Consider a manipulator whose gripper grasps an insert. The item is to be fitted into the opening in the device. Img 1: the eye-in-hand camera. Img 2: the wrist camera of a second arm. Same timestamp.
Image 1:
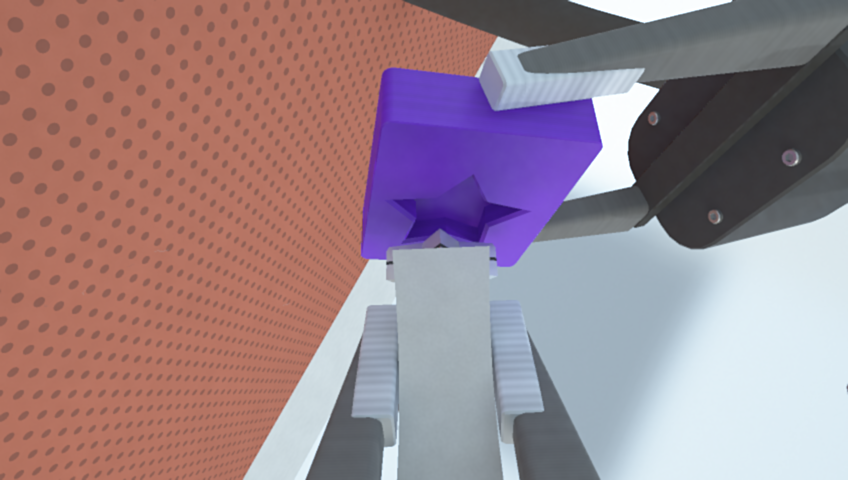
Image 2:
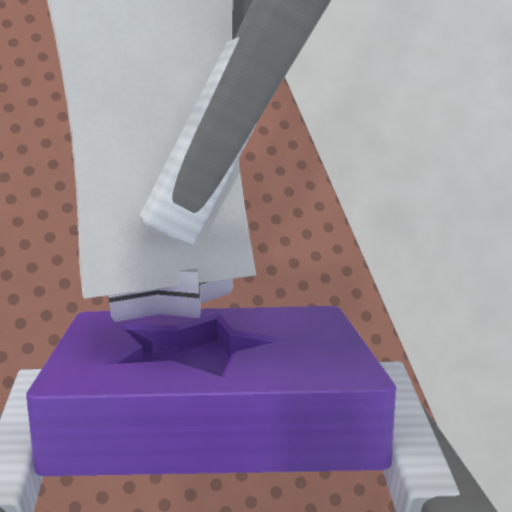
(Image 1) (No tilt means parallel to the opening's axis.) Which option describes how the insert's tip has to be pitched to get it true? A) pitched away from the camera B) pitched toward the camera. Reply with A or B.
A

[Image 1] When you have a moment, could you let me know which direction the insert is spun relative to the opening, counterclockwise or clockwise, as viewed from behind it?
Counterclockwise

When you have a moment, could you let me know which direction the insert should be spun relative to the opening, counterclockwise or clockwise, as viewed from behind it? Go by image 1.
Clockwise

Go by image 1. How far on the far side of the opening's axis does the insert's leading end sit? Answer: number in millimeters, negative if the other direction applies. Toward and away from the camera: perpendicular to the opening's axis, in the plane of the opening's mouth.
4.6
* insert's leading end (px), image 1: [440, 251]
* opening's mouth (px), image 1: [454, 218]
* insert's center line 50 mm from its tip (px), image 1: [448, 440]
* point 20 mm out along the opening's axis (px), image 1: [457, 283]
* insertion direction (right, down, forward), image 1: [-0.02, -0.88, 0.47]
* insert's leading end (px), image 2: [165, 302]
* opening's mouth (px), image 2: [190, 341]
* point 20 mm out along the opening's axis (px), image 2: [188, 252]
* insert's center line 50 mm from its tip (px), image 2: [142, 64]
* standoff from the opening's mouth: 8.1 mm
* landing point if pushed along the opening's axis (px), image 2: [167, 336]
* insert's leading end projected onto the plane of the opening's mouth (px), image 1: [439, 226]
